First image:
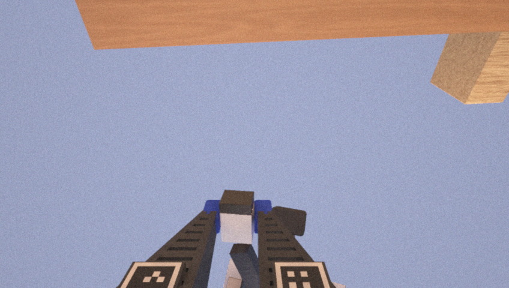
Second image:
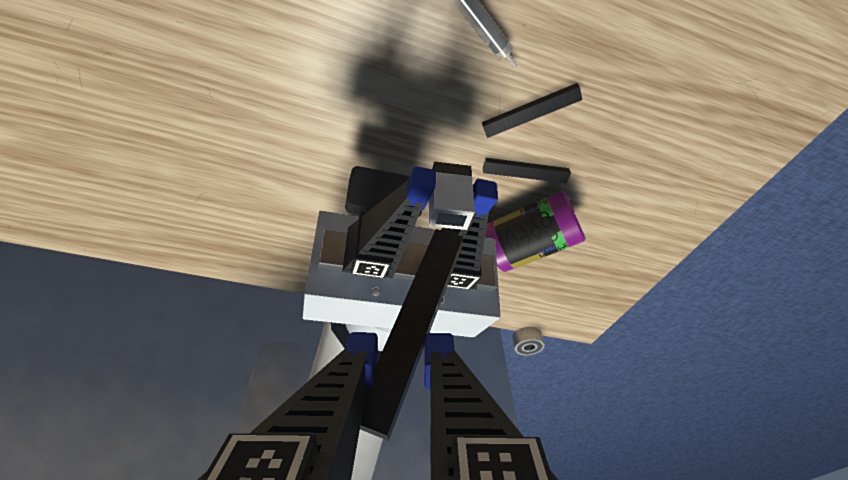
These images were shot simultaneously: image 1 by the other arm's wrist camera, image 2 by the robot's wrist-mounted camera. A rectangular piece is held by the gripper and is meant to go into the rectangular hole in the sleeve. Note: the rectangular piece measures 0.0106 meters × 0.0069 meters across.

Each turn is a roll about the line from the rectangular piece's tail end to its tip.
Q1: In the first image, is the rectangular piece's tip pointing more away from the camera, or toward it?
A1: Toward
